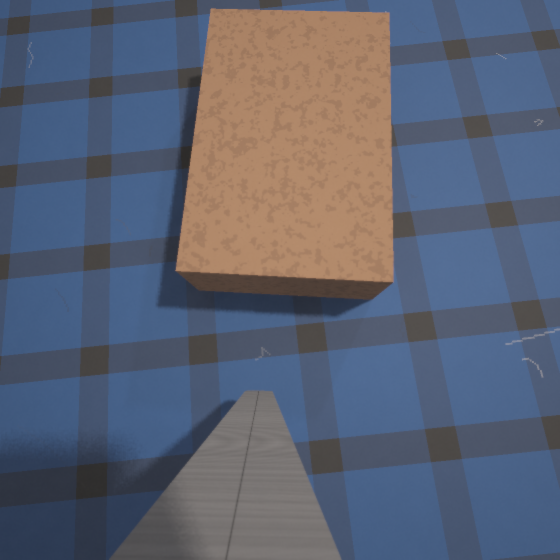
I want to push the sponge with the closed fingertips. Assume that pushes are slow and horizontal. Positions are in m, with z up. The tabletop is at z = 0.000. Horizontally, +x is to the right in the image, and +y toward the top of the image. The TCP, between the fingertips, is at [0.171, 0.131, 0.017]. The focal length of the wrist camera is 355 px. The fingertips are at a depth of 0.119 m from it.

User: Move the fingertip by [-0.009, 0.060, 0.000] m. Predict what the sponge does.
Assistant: It slides, and turns clockwise by about 10° (seen from above).

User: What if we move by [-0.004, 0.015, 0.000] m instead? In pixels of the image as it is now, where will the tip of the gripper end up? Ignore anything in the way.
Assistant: [249, 352]

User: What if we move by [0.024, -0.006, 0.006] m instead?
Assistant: [334, 418]
